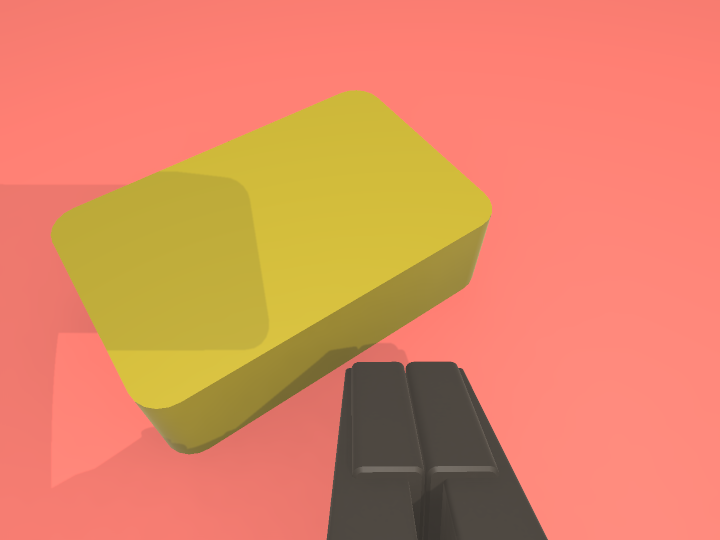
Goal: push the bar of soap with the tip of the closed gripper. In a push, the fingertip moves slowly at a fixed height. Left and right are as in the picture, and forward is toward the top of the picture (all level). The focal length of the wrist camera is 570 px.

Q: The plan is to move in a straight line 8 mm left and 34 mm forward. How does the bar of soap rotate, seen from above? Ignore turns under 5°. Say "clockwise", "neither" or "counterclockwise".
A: counterclockwise

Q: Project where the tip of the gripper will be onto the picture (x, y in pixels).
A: [362, 268]

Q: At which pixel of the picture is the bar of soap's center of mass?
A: [282, 251]
